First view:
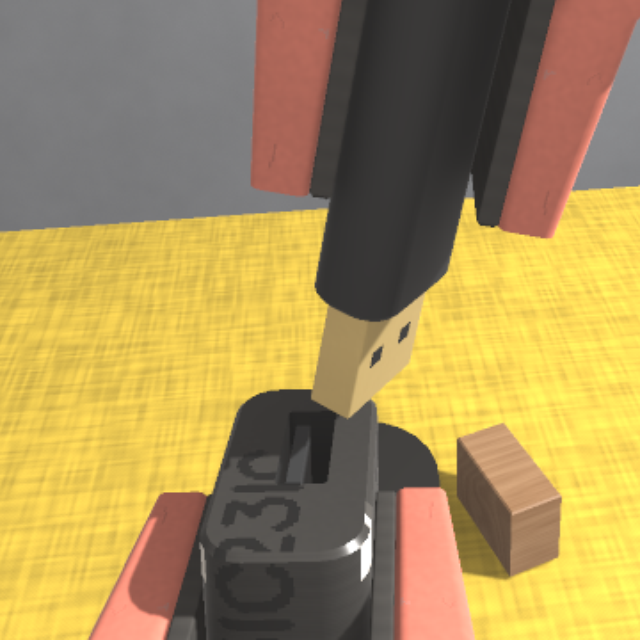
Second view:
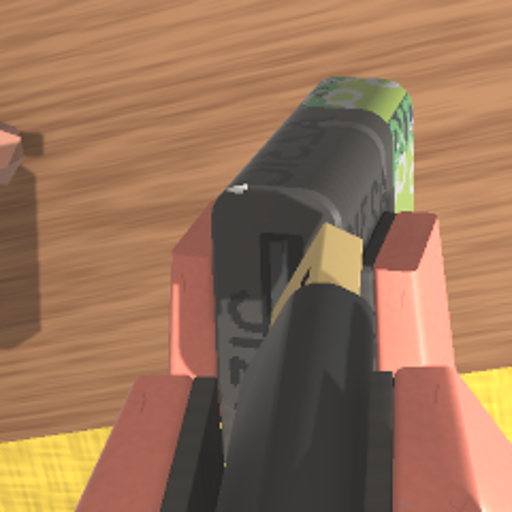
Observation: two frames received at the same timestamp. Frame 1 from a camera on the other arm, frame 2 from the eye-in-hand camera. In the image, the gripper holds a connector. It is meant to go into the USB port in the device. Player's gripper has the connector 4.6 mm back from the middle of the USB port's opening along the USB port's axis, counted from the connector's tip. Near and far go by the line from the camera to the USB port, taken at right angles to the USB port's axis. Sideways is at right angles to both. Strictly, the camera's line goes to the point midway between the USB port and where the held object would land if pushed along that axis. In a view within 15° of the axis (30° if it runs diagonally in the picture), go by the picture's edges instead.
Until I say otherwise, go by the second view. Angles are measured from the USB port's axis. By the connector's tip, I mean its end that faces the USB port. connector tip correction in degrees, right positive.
13.6

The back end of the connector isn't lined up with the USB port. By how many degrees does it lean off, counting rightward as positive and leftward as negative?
+13.6°

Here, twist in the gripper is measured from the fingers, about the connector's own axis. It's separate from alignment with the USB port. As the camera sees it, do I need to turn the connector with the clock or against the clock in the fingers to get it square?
against

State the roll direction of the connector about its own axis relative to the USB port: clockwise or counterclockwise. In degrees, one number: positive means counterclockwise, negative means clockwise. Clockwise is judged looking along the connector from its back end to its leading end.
-29.6

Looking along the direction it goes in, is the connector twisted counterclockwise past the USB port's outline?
No.

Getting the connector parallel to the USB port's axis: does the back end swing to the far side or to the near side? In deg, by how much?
Near side, 1.0°

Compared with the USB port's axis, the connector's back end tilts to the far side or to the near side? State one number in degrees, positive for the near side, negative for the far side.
-1.0

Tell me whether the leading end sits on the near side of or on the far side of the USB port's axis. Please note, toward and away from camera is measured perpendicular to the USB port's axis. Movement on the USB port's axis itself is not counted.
Near side

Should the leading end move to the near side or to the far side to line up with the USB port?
Far side

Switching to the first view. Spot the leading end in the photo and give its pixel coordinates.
[361, 381]

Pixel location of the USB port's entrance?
[307, 445]

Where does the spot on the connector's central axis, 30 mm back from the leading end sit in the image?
[418, 110]

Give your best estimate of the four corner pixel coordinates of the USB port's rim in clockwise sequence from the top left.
[289, 411], [336, 410], [327, 483], [273, 484]

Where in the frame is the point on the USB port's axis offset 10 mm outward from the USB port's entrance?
[303, 352]

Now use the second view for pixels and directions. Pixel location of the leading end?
[317, 275]

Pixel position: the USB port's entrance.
[282, 287]

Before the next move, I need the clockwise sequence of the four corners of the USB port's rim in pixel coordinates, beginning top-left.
[259, 232], [303, 235], [306, 343], [262, 339]

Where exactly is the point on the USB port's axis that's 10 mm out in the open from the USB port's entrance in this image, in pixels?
[252, 335]

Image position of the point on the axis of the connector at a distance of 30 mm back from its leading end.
[290, 497]

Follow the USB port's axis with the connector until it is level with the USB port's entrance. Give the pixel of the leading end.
[329, 255]

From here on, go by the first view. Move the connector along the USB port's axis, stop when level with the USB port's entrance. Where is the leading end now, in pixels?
[362, 421]
